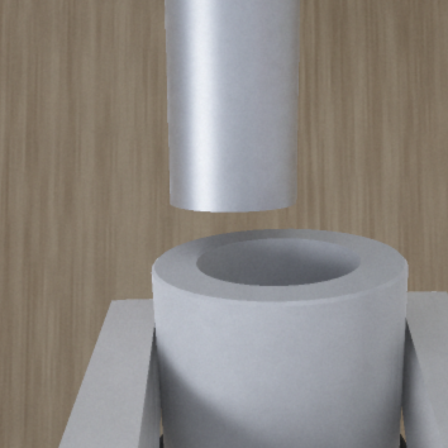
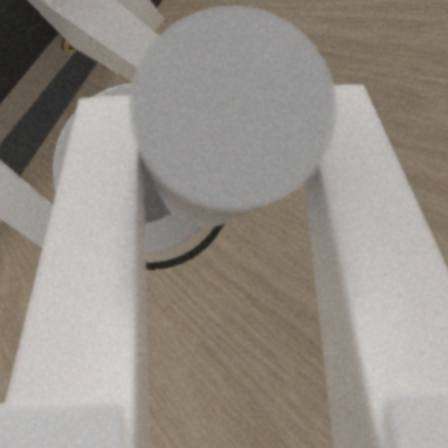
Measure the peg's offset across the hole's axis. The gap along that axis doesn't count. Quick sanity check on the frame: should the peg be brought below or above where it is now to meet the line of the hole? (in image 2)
Above
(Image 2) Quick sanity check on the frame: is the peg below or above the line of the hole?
Below
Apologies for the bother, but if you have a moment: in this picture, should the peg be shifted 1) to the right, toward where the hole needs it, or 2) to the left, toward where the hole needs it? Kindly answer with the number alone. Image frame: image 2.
2
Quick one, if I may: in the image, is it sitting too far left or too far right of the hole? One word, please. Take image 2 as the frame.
right
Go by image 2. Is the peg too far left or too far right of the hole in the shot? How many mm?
Right, 12.5 mm
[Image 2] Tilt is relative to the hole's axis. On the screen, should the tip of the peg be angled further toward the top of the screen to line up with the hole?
No
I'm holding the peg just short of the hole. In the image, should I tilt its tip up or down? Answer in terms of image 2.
Down
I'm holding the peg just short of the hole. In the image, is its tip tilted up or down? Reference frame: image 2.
Up
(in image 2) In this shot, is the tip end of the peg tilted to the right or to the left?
It's tilted to the left.
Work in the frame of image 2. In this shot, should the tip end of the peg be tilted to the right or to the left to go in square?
It should be tilted to the right.
